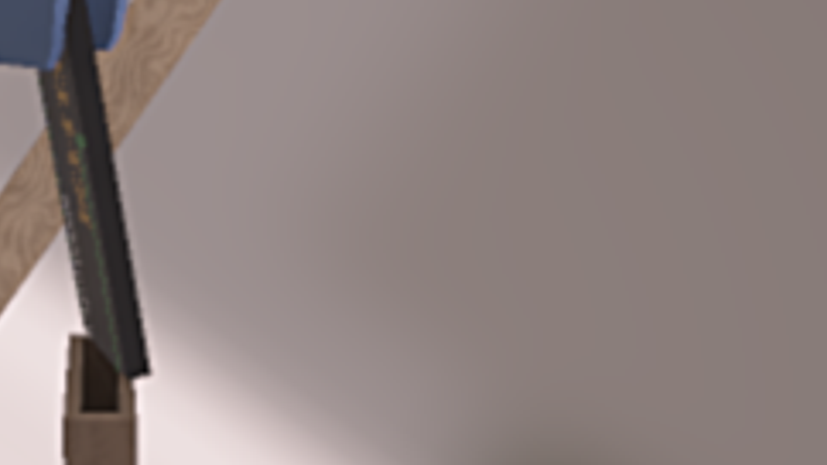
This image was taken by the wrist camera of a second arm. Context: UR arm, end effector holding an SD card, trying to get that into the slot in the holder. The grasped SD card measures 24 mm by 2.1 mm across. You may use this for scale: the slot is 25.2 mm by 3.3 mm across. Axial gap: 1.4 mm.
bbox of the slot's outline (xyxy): [78, 336, 121, 414]
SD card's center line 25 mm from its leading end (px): (62, 59)
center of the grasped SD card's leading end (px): (115, 352)
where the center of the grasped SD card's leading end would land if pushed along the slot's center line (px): (115, 367)
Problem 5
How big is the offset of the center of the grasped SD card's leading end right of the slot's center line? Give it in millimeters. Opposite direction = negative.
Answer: 1.3
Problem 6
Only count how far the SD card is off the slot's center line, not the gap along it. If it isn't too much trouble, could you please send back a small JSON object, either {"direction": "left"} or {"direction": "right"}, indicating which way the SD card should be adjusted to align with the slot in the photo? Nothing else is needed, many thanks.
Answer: {"direction": "left"}
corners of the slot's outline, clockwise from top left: (82, 336), (118, 336), (121, 414), (78, 414)
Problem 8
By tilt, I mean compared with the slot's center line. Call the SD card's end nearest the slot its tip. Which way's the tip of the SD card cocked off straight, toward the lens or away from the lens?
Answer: Toward
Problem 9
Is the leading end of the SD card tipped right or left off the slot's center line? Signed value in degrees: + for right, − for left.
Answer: 10
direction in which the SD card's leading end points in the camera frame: [0.18, 0.95, 0.25]
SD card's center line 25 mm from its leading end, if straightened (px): (116, 55)
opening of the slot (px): (100, 372)
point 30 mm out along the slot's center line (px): (100, 10)
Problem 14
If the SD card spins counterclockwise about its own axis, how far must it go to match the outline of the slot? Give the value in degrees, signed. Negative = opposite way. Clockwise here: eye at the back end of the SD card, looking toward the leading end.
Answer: -9
